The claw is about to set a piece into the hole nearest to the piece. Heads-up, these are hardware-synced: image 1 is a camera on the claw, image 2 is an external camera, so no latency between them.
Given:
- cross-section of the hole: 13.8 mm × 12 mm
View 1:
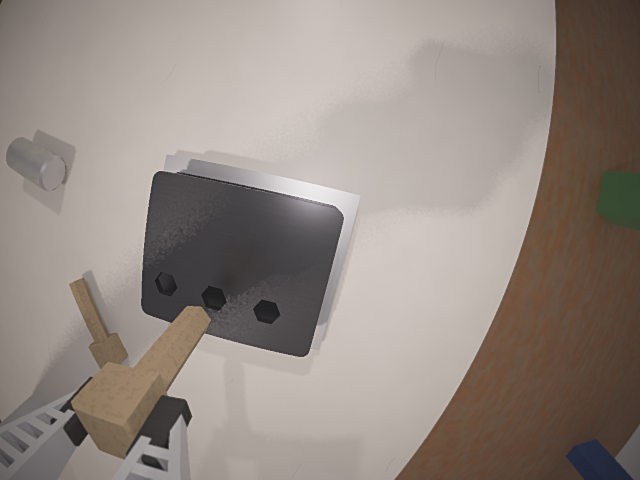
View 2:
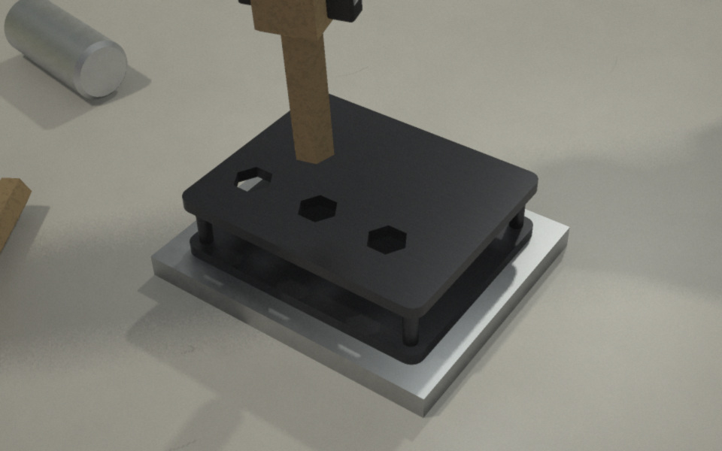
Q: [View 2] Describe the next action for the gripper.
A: Swing the piece's tail end 2.1° right and 2.4° farther from the camera, pivoting on its tip. Twist it 13.5° clockwise, as seen from its tail end. Then guide it straight in.
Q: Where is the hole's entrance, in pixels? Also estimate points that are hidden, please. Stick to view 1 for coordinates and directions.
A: (213, 298)
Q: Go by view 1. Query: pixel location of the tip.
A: (196, 318)
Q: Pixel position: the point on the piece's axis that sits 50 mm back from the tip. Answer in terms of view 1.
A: (138, 397)
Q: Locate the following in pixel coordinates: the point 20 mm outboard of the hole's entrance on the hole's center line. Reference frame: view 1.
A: (199, 315)
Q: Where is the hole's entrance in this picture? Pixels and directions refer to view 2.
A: (317, 208)
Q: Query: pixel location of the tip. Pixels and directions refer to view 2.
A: (314, 150)
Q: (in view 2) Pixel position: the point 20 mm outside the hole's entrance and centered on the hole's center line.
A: (314, 158)
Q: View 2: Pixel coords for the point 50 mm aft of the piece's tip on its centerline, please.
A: (299, 9)
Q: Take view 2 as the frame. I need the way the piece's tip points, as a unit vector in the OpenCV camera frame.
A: [0.06, 0.73, 0.68]
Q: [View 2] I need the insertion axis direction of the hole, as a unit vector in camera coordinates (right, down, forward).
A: [0.02, 0.76, 0.65]
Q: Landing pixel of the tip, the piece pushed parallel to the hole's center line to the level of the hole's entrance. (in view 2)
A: (317, 208)
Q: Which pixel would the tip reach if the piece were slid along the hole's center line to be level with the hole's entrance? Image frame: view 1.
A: (213, 298)
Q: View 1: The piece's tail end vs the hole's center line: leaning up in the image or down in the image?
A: Down
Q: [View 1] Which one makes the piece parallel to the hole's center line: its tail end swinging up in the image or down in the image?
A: Up
